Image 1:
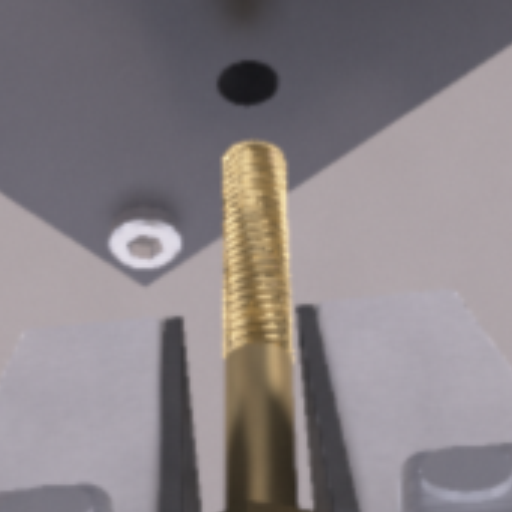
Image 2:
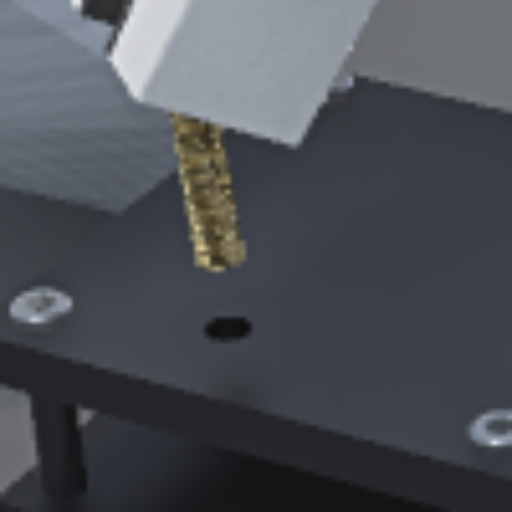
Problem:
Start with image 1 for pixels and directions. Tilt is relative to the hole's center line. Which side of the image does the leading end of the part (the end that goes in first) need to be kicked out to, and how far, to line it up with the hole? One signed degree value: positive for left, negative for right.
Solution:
2.1°
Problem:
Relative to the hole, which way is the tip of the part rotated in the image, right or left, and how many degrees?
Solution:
Right, 2.1 degrees
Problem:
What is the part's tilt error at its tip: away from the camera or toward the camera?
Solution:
The tip is off by 3.4° toward the camera.
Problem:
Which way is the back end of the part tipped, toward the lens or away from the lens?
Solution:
Away from the lens
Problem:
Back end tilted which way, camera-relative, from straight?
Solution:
Away from the camera.
